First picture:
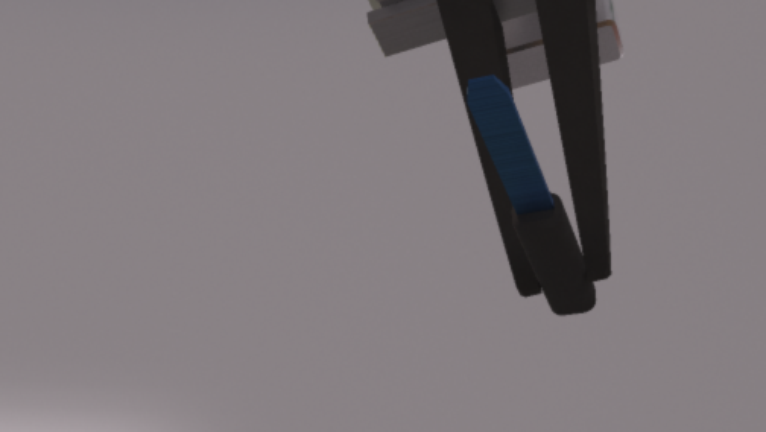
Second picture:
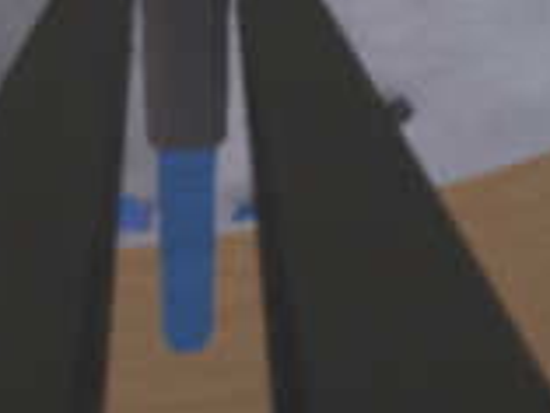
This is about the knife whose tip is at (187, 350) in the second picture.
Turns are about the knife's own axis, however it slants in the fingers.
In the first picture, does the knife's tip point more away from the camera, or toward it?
Toward

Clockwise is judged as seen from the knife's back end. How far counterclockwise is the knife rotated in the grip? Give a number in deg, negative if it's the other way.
6.1

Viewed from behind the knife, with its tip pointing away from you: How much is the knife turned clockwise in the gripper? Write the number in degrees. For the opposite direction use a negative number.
-6.1
